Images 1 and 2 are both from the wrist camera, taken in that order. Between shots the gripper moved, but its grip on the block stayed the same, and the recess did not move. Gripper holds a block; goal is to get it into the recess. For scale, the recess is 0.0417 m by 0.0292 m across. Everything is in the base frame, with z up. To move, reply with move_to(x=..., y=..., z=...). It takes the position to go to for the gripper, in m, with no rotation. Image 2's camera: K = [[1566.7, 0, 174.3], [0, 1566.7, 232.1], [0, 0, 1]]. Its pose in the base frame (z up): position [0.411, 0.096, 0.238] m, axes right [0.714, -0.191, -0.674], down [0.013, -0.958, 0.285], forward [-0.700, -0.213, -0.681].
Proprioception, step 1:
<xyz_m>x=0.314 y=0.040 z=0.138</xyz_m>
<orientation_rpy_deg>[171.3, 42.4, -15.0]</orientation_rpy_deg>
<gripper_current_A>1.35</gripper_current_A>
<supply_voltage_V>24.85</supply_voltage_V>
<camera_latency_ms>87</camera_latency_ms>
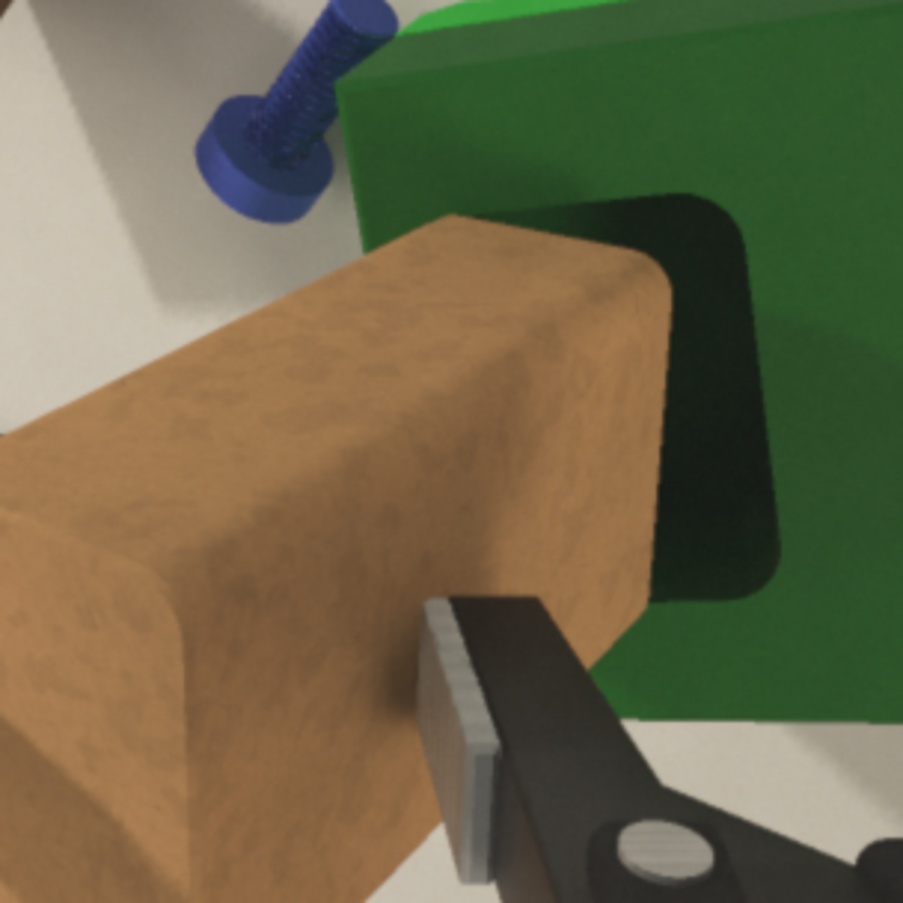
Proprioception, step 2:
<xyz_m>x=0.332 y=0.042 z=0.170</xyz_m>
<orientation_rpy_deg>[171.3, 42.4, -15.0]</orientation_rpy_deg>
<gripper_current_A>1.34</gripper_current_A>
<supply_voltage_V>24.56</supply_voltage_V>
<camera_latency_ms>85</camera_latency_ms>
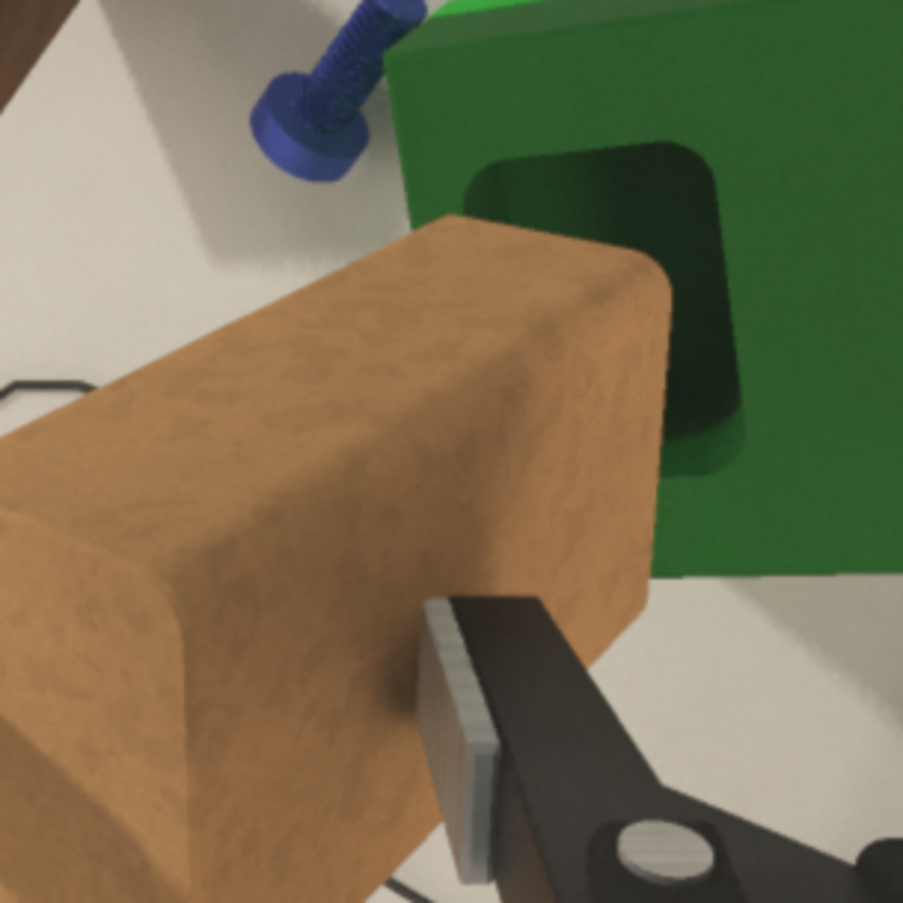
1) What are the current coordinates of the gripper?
x=0.332 y=0.042 z=0.170
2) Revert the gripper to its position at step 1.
move_to(x=0.314, y=0.040, z=0.138)
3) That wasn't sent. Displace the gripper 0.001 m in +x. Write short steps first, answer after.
Now at x=0.332 y=0.042 z=0.170
Move by x=0.001 y=0.000 z=0.000
x: 0.332 + 0.001 = 0.333
y: 0.042 + 0.000 = 0.042
z: 0.170 + 0.000 = 0.170
Answer: move_to(x=0.333, y=0.042, z=0.170)
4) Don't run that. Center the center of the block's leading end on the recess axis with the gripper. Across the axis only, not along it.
move_to(x=0.334, y=0.038, z=0.169)
